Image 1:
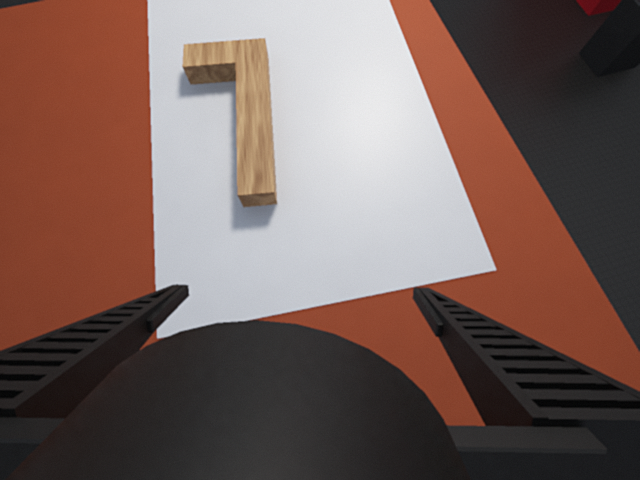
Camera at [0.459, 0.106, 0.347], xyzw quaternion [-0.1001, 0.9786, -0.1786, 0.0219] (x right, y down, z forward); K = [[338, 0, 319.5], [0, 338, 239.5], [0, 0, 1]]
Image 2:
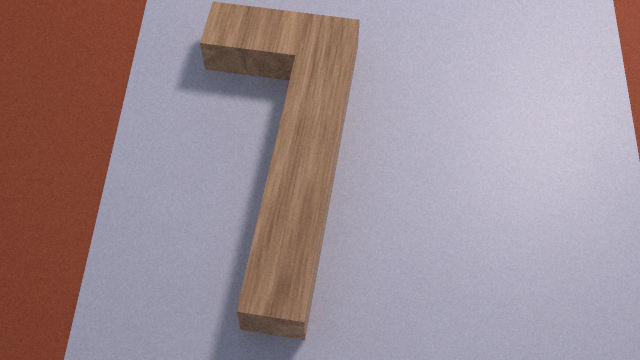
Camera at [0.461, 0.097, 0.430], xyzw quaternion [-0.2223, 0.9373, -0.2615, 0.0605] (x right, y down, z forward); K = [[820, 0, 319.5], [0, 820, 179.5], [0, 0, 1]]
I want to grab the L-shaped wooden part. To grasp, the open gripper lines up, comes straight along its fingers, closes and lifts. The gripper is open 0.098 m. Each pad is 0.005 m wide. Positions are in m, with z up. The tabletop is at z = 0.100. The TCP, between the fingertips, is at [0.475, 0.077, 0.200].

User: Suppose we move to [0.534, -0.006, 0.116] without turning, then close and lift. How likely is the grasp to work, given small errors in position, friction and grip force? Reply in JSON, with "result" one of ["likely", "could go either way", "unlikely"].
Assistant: {"result": "could go either way"}
